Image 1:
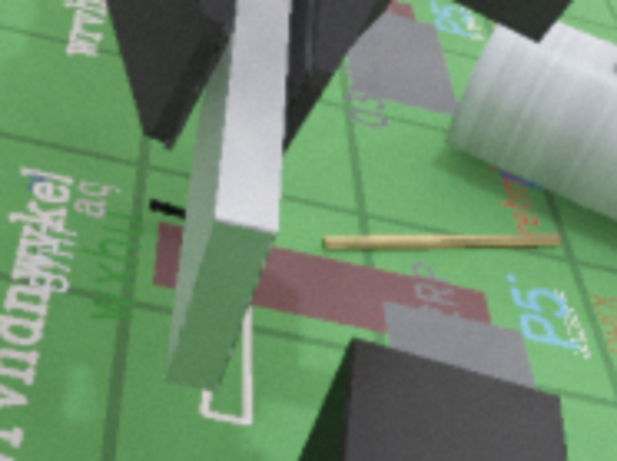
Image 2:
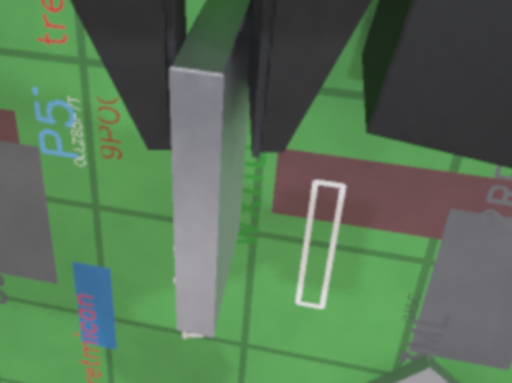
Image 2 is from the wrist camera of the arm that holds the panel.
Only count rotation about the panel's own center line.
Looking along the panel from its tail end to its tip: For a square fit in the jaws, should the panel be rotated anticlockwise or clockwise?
Anticlockwise

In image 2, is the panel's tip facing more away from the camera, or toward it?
Away

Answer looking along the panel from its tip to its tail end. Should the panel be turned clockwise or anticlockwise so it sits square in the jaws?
Clockwise
